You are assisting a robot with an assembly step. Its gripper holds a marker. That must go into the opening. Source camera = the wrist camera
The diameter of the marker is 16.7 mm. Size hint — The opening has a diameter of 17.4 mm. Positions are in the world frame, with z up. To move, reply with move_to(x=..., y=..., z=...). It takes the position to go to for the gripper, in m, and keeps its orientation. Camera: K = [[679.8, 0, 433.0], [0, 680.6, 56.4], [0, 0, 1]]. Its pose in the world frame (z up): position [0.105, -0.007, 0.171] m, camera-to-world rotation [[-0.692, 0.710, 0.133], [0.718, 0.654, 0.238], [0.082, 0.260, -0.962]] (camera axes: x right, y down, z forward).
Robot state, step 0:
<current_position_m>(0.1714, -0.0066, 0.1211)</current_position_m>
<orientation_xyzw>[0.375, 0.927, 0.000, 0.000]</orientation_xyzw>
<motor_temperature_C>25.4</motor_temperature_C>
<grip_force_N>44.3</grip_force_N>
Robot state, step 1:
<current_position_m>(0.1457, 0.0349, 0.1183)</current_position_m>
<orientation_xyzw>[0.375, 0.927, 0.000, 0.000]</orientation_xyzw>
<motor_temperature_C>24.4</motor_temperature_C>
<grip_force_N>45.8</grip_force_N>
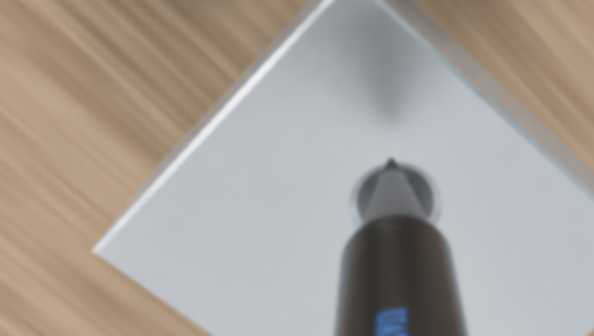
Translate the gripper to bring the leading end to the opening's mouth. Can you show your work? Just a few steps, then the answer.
Now at (0.1457, 0.0349, 0.1183)
Move by (0.0104, 0.0113, -0.0108)
x: 0.1457 + 0.0104 = 0.1561
y: 0.0349 + 0.0113 = 0.0462
z: 0.1183 - 0.0108 = 0.1075
Answer: move_to(x=0.1561, y=0.0462, z=0.1075)
